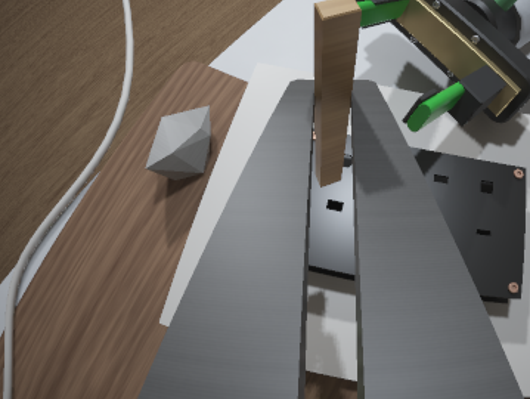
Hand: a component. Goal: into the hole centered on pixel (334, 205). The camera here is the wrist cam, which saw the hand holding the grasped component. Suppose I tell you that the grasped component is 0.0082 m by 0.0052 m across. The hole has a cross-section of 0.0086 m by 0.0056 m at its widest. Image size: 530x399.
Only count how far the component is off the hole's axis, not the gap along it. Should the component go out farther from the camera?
Yes

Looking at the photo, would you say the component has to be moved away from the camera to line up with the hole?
Yes

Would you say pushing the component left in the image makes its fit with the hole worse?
Yes

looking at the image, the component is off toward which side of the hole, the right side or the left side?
the left side

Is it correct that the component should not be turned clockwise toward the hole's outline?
No

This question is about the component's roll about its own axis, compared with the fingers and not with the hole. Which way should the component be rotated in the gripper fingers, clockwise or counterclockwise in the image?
Clockwise
